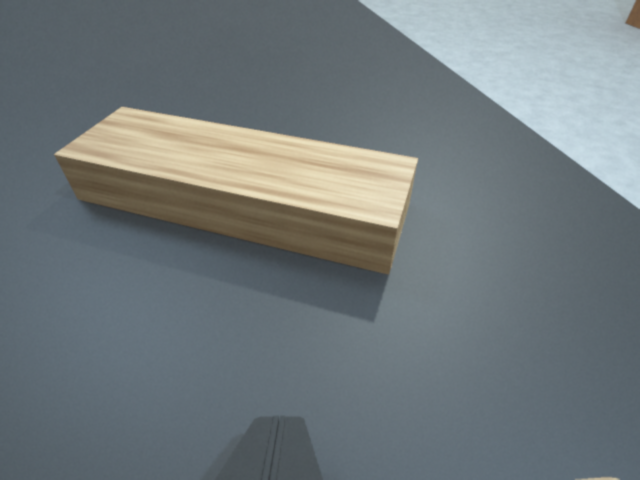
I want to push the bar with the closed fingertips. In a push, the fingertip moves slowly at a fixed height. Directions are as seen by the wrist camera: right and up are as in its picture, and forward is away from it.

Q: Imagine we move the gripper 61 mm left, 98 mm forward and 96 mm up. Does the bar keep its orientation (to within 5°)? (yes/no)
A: no

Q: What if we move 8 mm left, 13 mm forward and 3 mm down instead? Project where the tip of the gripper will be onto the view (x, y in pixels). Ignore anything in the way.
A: (254, 414)

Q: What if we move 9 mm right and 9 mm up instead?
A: (315, 386)
